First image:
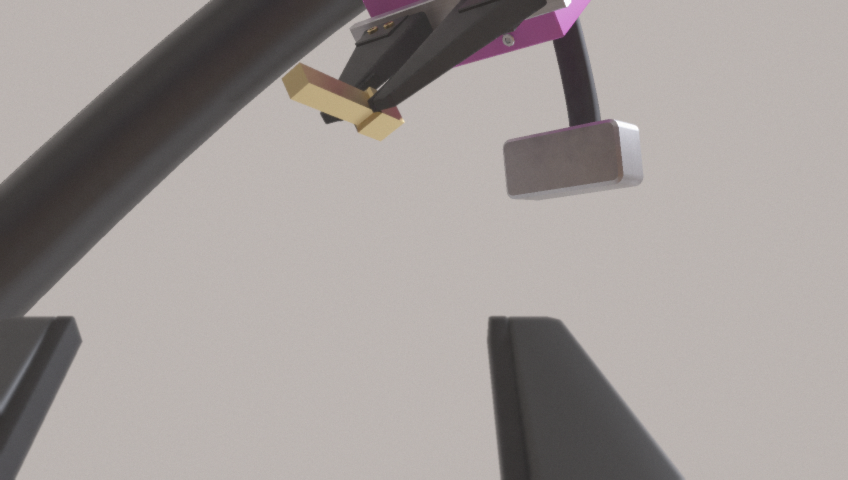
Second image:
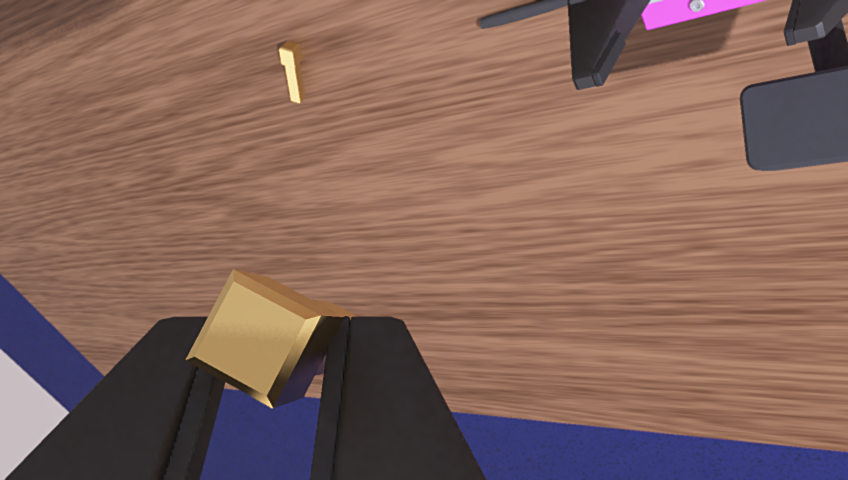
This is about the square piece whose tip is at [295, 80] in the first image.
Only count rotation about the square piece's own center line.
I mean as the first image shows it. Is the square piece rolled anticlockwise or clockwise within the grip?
Anticlockwise
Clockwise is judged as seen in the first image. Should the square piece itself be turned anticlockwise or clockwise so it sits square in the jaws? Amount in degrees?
Clockwise, 27°
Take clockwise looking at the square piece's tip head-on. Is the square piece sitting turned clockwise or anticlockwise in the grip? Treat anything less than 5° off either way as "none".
Anticlockwise
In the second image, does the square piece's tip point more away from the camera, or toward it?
Away
